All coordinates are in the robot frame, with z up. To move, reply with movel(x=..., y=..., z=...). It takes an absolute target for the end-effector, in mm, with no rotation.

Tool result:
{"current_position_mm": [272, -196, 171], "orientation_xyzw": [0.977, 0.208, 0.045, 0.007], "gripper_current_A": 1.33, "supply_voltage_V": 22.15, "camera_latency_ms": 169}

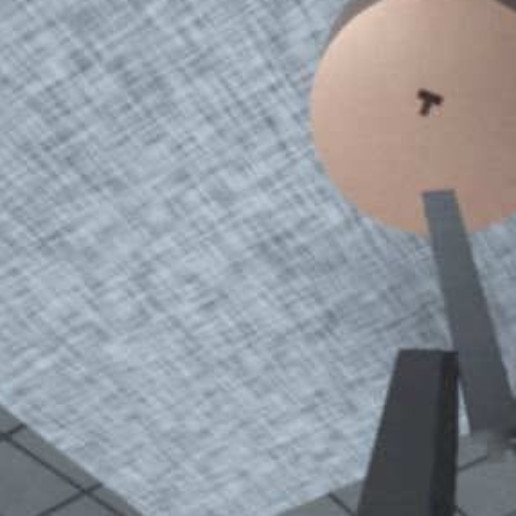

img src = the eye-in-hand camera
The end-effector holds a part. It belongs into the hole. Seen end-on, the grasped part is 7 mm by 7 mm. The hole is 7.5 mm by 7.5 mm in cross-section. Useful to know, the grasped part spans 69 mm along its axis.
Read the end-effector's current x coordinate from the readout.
272 mm
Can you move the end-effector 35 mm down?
movel(x=272, y=-196, z=136)
